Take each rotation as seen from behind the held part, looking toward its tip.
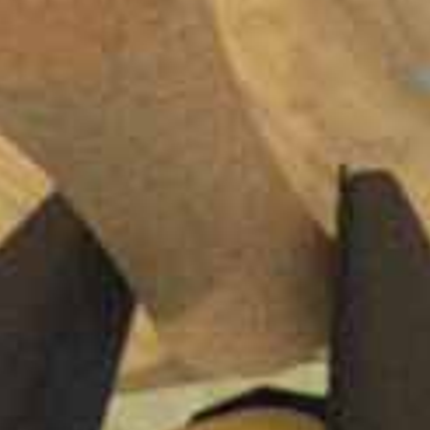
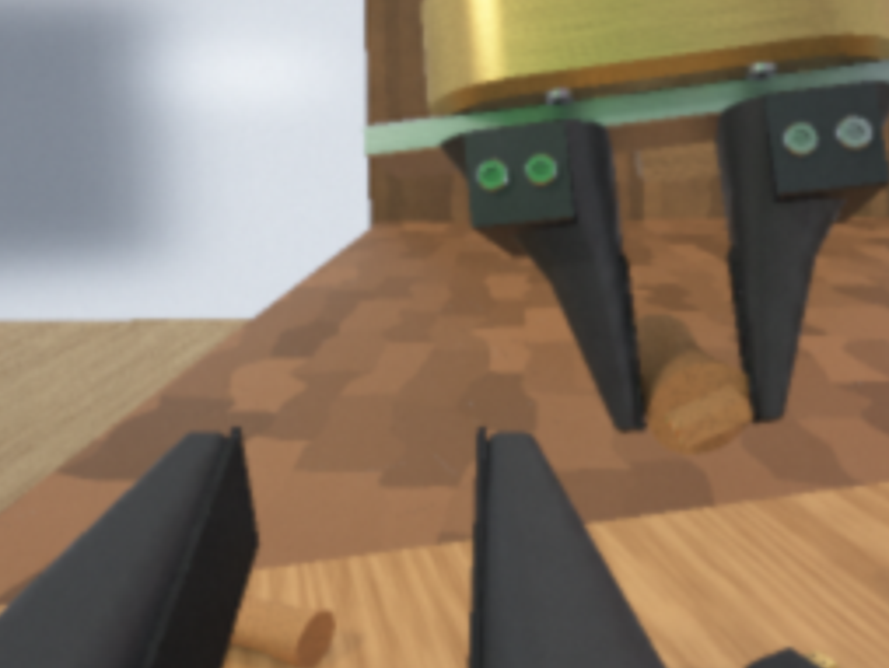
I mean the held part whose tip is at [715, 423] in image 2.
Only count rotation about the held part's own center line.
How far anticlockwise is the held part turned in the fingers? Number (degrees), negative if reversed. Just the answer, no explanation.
-16
